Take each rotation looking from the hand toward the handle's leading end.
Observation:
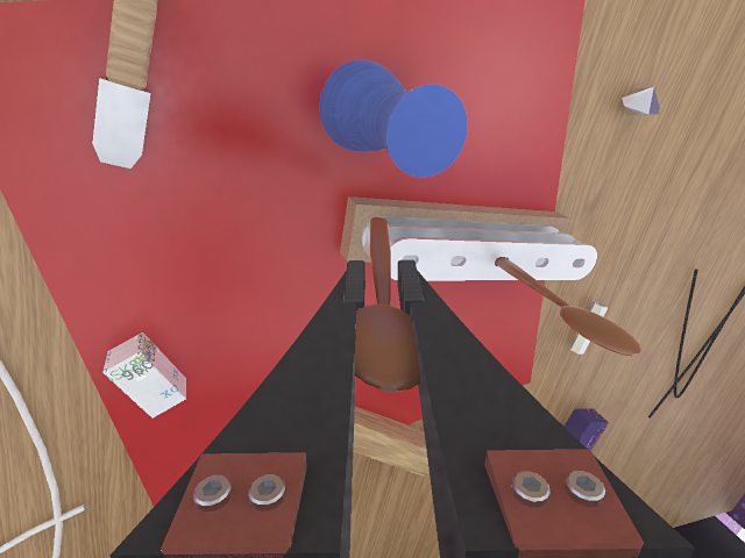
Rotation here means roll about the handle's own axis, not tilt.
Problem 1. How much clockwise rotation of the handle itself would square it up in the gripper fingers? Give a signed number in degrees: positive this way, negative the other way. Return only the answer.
-10
